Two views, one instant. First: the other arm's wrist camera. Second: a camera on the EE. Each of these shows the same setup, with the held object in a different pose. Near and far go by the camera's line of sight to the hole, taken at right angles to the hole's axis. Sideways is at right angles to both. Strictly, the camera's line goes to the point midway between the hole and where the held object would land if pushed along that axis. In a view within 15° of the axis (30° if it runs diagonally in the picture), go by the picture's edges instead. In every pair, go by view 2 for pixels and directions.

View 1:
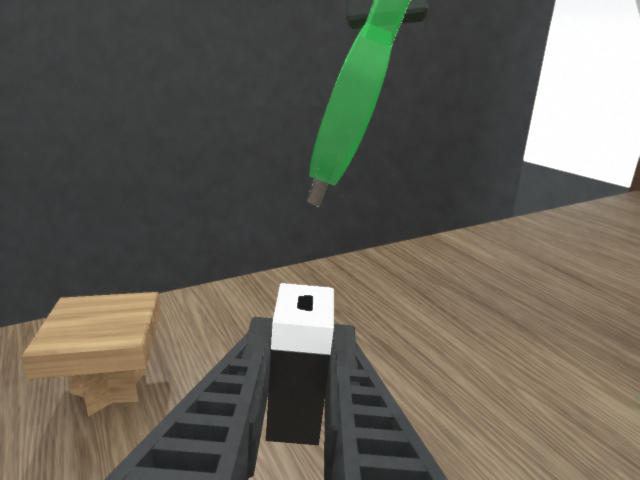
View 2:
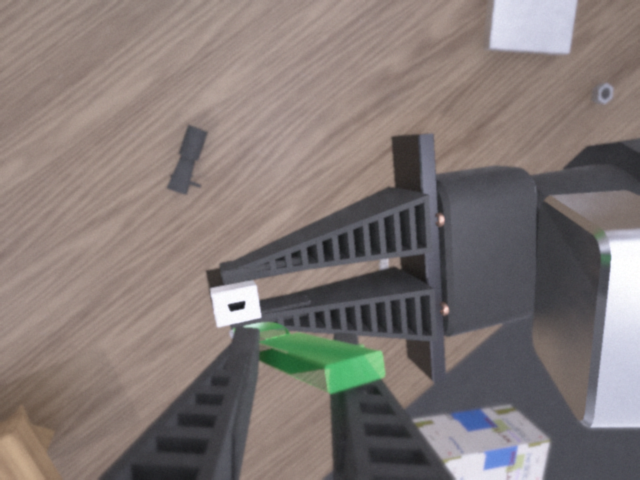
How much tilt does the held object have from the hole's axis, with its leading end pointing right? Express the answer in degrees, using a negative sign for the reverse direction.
-14
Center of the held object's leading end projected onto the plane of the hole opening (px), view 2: (229, 308)
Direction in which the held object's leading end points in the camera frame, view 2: [-0.46, 0.09, 0.88]
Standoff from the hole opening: 21 mm

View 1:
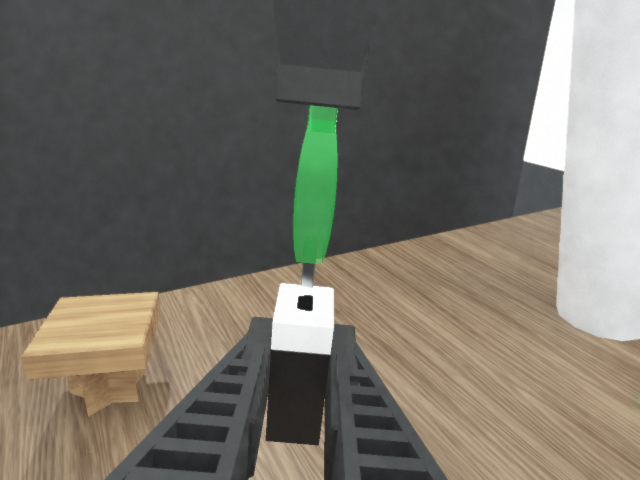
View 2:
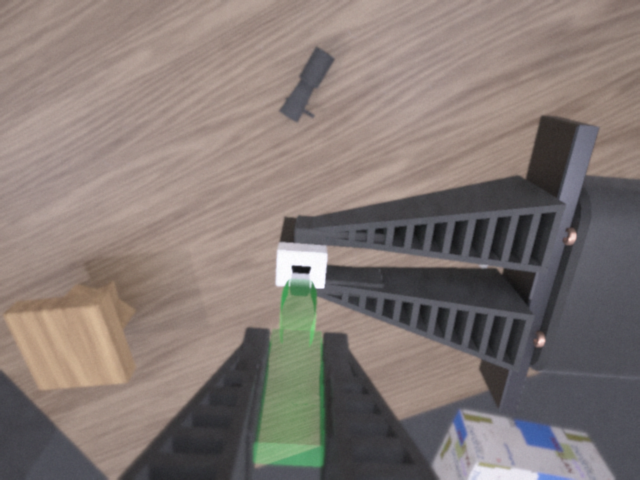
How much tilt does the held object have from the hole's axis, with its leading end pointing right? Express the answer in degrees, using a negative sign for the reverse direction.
0
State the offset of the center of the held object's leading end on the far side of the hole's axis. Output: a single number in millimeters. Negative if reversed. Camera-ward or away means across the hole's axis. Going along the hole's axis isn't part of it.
0
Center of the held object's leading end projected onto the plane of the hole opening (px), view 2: (301, 270)
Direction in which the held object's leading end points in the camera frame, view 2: [-0.01, -0.37, 0.93]
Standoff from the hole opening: 5 mm

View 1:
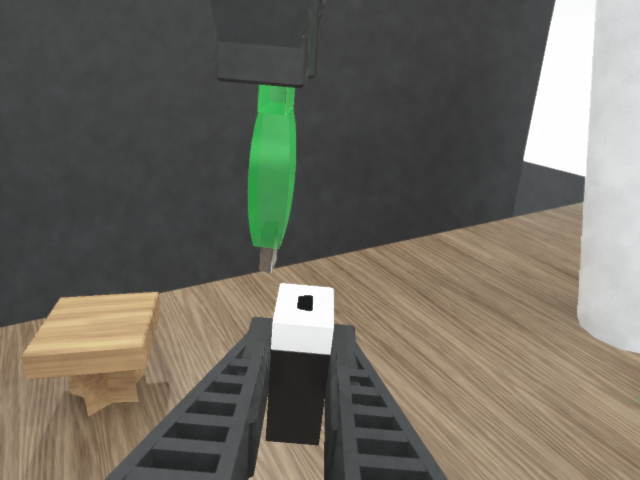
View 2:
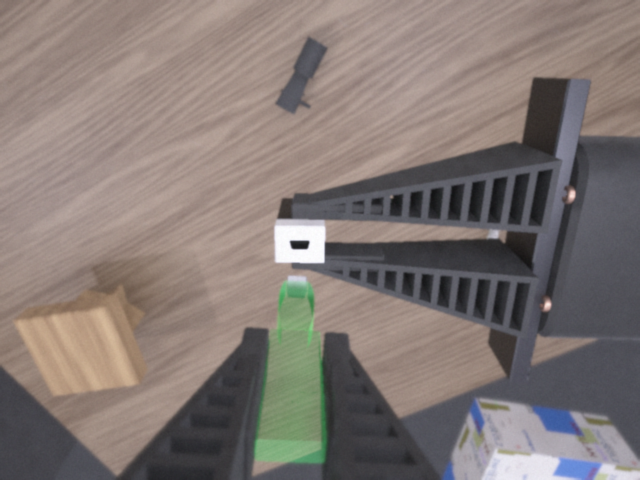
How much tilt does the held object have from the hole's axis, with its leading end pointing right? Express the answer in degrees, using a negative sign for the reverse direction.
-1
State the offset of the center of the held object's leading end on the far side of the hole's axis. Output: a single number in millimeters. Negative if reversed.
+8
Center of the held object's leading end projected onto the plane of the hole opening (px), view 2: (298, 269)
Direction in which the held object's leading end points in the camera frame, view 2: [-0.03, -0.34, 0.94]
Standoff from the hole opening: 7 mm

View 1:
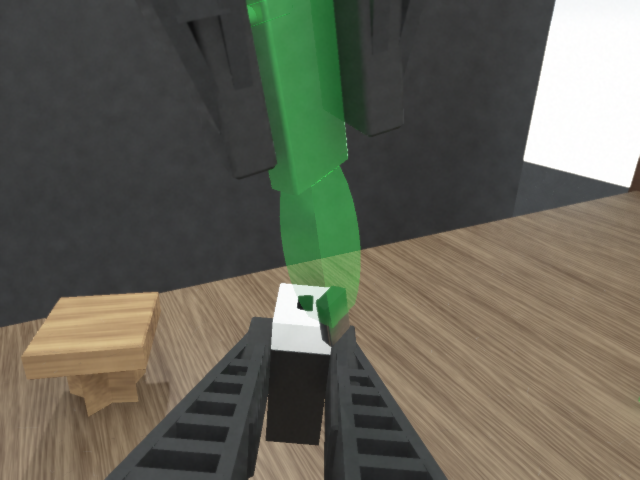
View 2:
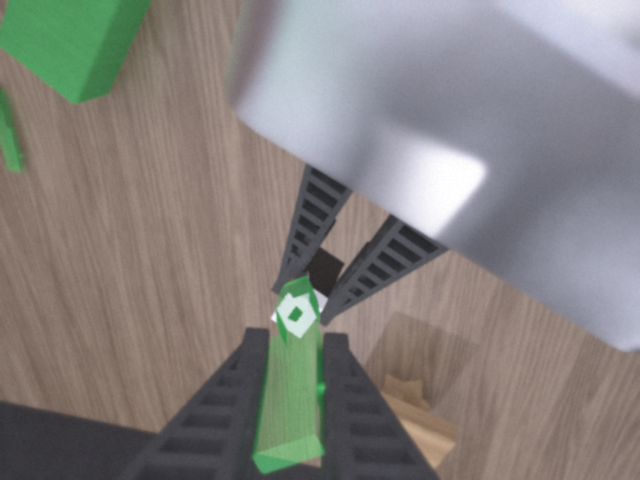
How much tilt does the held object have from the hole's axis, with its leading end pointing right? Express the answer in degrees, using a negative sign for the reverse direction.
-13
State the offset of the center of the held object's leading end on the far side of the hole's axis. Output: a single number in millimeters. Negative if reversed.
-16
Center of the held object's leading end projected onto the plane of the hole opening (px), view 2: (304, 270)
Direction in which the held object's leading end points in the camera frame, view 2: [-0.01, -0.37, 0.93]
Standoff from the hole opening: 4 mm

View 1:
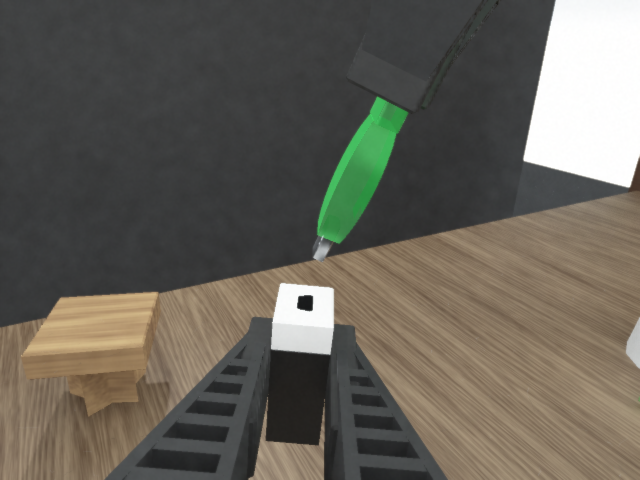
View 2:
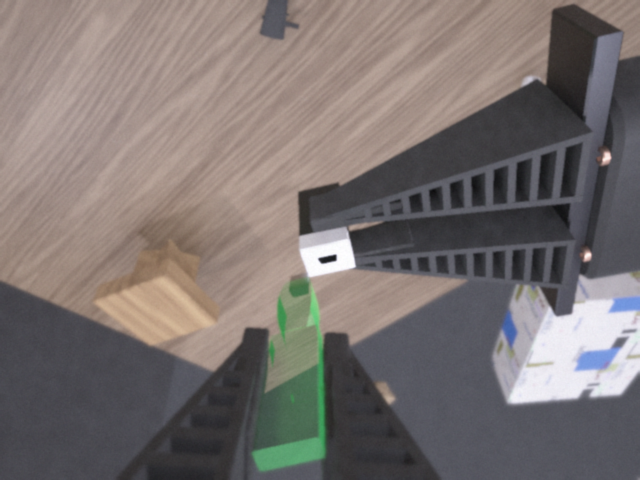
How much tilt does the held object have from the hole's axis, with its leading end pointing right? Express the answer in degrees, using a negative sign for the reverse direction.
+2
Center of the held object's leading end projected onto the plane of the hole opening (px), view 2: (300, 261)
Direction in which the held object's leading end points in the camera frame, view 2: [-0.01, -0.37, 0.93]
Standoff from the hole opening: 7 mm
